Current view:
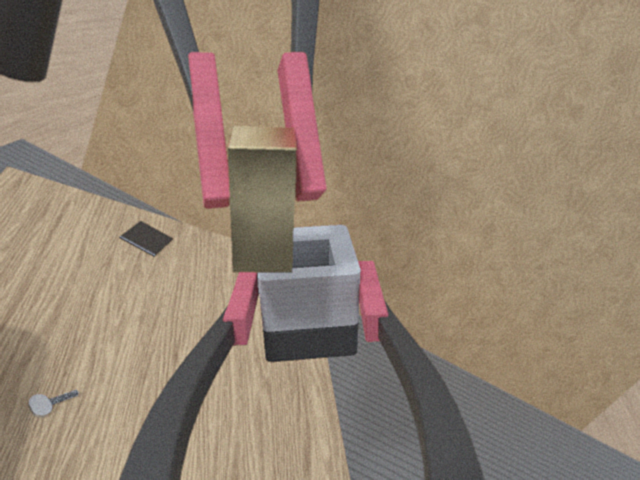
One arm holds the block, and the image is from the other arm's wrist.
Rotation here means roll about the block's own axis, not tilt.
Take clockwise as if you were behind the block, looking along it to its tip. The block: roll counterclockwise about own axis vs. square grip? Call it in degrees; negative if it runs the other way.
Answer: -13
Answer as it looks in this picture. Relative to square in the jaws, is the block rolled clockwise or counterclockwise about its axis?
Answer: Clockwise
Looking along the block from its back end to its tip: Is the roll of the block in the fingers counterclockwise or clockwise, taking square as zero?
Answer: Clockwise
